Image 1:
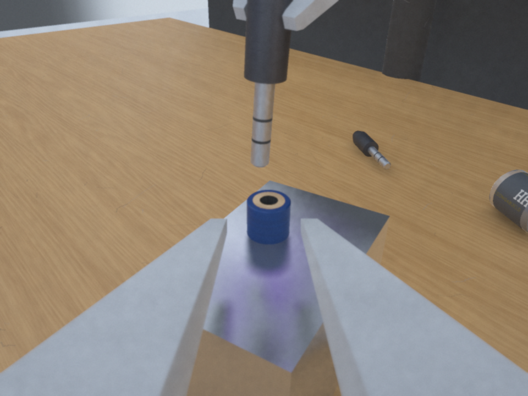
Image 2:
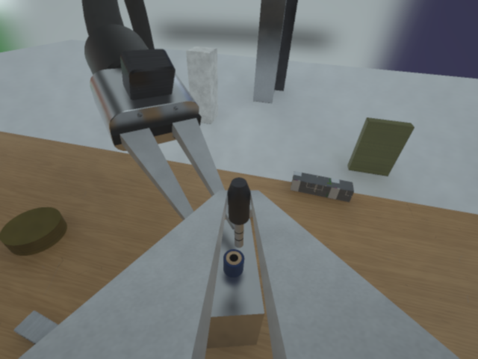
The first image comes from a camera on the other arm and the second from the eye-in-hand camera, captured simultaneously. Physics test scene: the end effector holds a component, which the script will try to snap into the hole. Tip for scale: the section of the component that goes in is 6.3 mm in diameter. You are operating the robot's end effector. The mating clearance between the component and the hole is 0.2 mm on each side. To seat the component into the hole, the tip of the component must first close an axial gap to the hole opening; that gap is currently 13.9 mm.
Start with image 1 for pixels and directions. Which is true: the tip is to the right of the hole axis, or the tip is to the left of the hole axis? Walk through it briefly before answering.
Tip at (259, 164), hole at (268, 200)
Gap along the axis ≈ 13.9 mm
Pushed straight in, it lands at (259, 199)
Its miss has a component of 9.7 px left
Scale that way ≈ 2.8 px/mm
Offset = 9.7 / 2.8 = 3.5 mm
Answer: left

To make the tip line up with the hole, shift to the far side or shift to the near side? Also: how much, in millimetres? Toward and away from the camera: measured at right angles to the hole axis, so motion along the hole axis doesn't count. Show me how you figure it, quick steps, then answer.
Image 1: tip at (259, 164), hole at (268, 200)
Image 2: tip at (238, 244), hole at (233, 257)
Let g be the gap along the axis, d the offset away from image 1's camera, and s the offset to the right in image 1
s ≈ -3.5 mm
In image 1 it looks 12.1 mm out along the axis: 0.85 g + 0.52 d + 0.01 s = 12.1
In image 2 it looks 8.9 mm out along the axis: 0.55 g - 0.68 d - 0.49 s = 8.9
Solving: g = 13.9 mm, d = 0.7 mm
Answer: near side, 0.7 mm

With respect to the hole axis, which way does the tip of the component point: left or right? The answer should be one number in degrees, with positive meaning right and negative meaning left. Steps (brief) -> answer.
Tip at (259, 164)
50 mm back along its center line: (270, 7)
If it were straight, that would be at (261, 6)
The difference has a component of 8.9 px right
At about 3.53 px/mm, that's 8.9 / 3.53 = 2.5 mm
Its tail end leans asin(2.5 / 50) = 3° that way, so its tip points left
Answer: -3
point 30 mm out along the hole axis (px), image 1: (270, 120)
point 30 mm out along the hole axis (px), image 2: (235, 231)
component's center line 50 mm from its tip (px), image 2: (238, 193)
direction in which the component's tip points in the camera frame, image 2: [0.00, 0.77, 0.64]
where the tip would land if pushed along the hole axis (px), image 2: (238, 256)
